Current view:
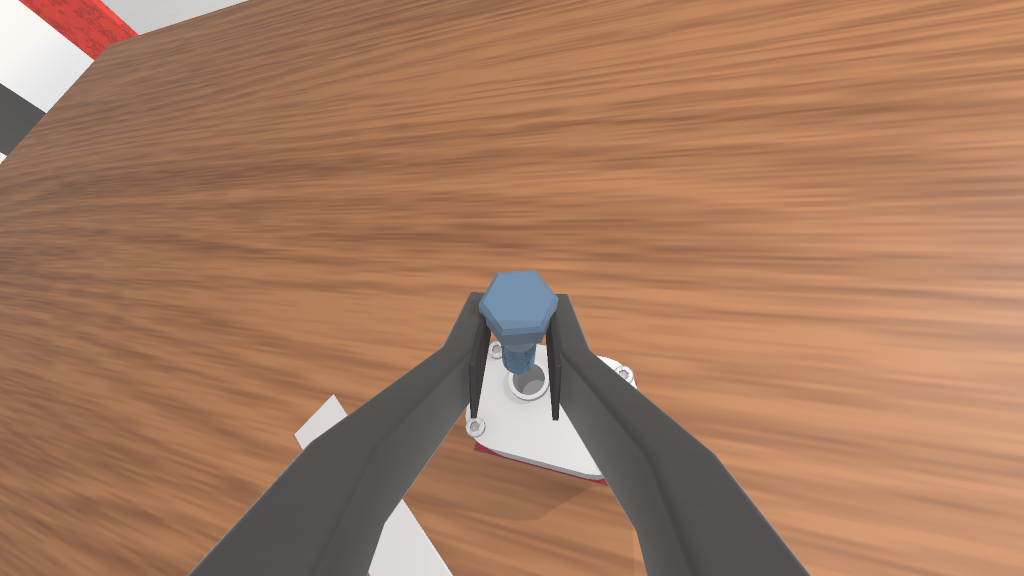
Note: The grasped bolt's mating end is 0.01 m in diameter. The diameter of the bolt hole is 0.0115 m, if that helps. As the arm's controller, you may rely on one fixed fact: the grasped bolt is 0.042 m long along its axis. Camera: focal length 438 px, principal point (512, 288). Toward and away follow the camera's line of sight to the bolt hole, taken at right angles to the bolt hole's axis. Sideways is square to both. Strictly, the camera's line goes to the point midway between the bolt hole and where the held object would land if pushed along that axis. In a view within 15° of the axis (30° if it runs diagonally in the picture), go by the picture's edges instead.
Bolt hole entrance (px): (528, 378)
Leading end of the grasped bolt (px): (518, 359)
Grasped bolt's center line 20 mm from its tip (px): (518, 335)
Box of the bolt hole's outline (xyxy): [512, 362, 544, 394]
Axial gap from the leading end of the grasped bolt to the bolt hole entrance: 23.2 mm
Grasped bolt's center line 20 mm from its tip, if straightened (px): (507, 337)
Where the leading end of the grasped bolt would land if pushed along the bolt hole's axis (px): (528, 379)
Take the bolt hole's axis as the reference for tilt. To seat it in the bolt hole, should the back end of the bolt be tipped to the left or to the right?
left
